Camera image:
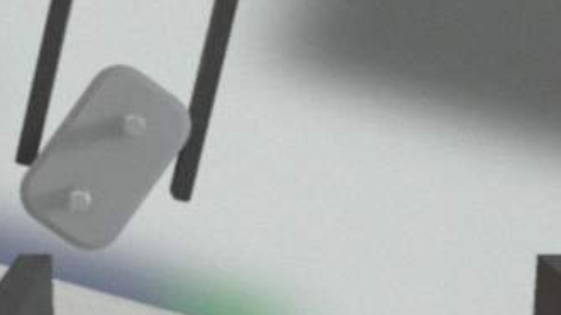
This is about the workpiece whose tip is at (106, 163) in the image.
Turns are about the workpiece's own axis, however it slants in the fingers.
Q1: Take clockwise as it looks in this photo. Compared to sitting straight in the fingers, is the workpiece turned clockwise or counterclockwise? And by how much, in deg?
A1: 22° clockwise
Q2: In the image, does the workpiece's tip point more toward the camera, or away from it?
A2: toward
